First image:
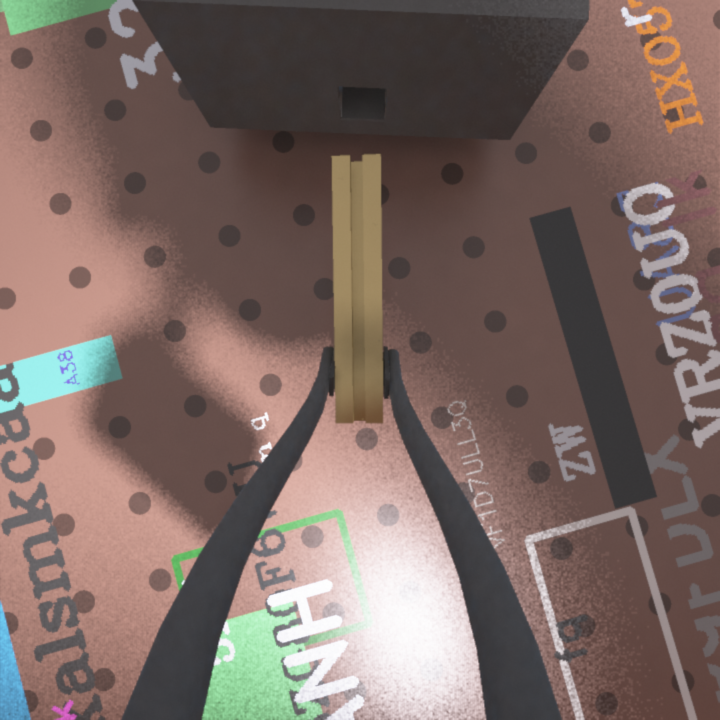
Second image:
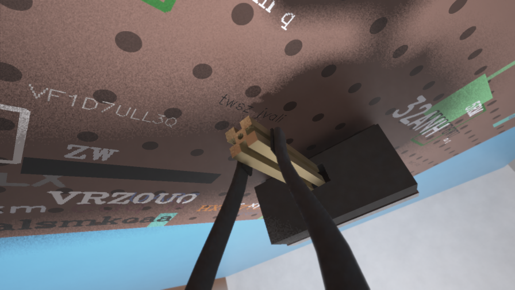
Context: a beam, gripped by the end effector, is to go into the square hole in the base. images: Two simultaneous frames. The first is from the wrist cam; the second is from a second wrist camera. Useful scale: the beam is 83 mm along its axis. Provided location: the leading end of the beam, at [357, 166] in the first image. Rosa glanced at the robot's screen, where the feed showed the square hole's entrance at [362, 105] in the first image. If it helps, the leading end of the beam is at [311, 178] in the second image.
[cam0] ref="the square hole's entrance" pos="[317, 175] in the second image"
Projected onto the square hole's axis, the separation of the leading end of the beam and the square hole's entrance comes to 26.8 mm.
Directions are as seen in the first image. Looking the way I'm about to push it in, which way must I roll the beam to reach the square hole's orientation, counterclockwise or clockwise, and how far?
Clockwise, 3°.
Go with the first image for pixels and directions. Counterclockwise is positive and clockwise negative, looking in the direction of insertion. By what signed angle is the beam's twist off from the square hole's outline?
+3°
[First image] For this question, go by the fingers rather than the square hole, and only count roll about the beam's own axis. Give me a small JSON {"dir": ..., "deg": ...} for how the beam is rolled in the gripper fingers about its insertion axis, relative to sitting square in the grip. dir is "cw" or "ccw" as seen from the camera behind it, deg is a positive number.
{"dir": "ccw", "deg": 3}
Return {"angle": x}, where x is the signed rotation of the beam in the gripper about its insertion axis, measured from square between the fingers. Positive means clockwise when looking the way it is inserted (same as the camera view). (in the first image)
{"angle": -3}
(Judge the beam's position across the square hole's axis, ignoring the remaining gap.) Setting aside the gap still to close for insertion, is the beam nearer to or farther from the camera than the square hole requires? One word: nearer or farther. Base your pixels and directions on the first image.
nearer
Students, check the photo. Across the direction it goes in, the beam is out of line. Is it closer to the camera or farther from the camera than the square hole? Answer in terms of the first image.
Closer
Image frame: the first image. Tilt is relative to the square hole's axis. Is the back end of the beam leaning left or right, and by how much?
Right, 3°
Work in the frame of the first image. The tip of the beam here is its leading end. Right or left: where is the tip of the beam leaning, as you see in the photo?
left
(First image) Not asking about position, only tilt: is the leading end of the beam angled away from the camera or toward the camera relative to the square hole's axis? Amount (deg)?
toward, 4°
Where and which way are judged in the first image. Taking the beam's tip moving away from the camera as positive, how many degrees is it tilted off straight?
-4°
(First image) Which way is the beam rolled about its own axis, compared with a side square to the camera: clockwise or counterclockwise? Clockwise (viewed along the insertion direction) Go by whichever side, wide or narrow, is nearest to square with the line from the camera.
counterclockwise
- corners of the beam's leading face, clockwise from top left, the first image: [331, 156], [380, 154], [380, 175], [337, 177]
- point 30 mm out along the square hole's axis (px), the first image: [359, 189]
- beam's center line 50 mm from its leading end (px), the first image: [359, 320]
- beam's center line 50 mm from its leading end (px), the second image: [276, 157]
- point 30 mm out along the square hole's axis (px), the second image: [304, 166]
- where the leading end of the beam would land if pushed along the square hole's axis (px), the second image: [322, 185]
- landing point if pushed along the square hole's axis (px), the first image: [361, 85]
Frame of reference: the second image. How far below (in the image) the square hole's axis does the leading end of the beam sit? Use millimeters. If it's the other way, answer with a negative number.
9
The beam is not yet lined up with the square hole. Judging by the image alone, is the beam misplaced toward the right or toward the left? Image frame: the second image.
Toward the right
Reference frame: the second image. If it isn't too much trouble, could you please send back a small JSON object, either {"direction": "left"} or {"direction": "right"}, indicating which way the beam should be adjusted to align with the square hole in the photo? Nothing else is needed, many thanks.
{"direction": "left"}
